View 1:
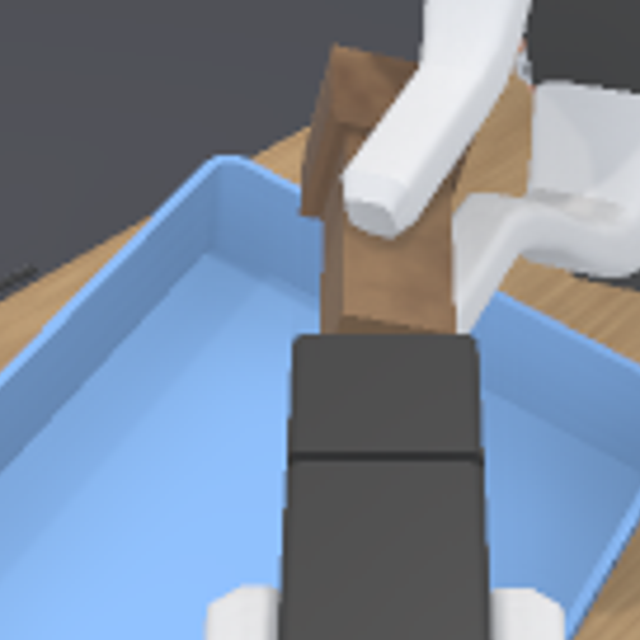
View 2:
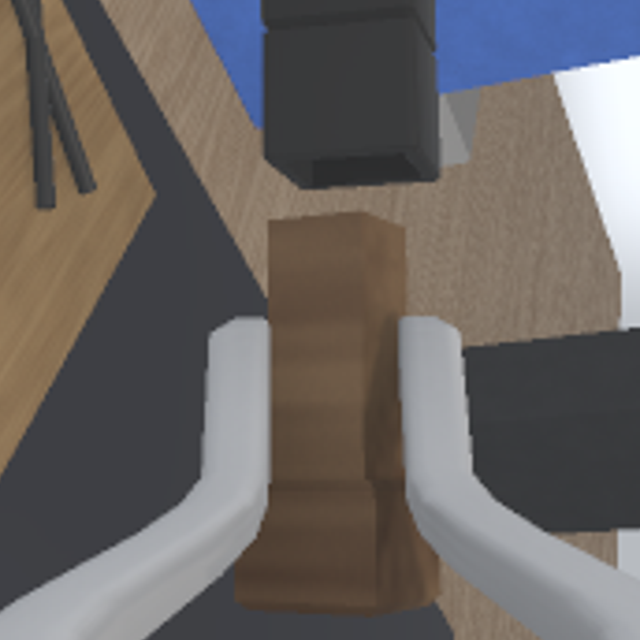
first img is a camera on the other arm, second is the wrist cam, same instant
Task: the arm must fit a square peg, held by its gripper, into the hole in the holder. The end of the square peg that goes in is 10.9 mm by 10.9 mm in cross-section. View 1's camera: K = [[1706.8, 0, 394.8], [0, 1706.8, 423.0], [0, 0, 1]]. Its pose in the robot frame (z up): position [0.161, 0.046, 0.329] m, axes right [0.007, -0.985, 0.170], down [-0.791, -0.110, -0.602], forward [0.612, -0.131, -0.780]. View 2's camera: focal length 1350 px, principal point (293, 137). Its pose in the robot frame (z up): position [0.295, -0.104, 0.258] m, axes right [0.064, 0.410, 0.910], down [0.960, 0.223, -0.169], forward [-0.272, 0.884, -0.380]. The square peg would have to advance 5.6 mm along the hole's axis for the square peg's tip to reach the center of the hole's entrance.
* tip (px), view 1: (385, 363)
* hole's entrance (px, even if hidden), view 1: (385, 394)
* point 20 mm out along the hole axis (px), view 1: (385, 244)
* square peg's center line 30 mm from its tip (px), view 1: (385, 160)
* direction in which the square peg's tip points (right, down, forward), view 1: [0.00, 0.74, -0.67]
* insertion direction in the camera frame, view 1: [0.00, 0.75, -0.66]
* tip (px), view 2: (337, 224)
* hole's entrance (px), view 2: (354, 171)
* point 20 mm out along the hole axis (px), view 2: (359, 359)
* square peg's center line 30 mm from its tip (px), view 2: (339, 517)
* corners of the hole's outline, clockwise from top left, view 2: (283, 162), (401, 153), (422, 179), (312, 186)
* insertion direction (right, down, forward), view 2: [-0.01, -0.97, 0.25]
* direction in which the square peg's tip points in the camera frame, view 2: [0.00, -0.97, 0.25]
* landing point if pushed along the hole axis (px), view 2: (336, 172)
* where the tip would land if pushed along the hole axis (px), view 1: (385, 408)
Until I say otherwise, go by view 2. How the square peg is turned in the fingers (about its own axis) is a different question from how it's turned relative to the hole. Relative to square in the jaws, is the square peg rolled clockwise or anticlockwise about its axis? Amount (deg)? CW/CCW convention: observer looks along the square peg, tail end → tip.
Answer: anticlockwise, 27.1°
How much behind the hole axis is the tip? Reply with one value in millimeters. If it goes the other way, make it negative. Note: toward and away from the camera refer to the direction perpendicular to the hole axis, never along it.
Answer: +0.4
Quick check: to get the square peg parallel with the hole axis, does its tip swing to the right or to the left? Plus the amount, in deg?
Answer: left, 0.8°
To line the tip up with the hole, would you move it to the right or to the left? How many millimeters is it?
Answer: right, 1.9 mm
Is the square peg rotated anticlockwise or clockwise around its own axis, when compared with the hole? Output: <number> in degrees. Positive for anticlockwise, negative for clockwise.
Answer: +14.0
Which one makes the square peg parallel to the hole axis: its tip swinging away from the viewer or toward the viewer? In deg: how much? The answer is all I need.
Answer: away, 0.2°
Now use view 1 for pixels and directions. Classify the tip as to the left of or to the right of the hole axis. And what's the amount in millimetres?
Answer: 0.0 mm
